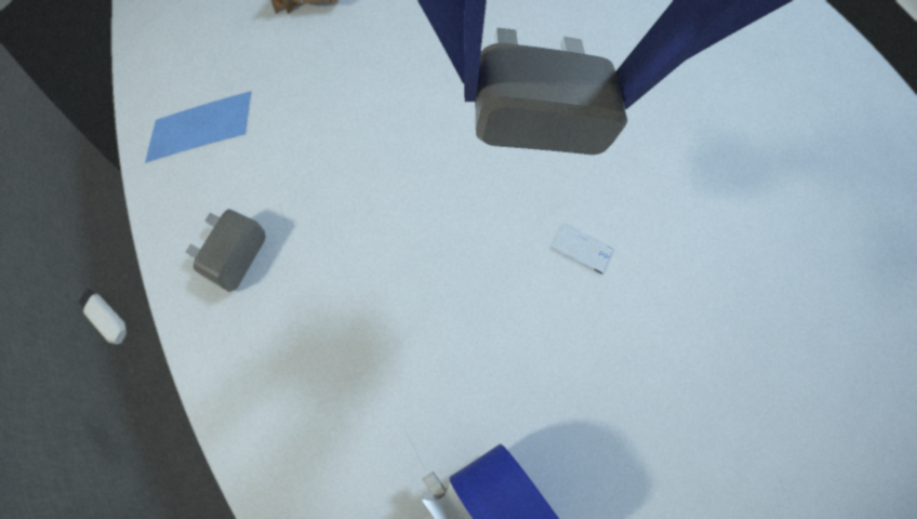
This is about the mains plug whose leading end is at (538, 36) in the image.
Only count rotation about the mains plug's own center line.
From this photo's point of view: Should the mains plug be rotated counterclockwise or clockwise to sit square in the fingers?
counterclockwise
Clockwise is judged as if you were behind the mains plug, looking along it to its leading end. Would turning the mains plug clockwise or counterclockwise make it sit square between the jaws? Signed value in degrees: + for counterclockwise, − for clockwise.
6
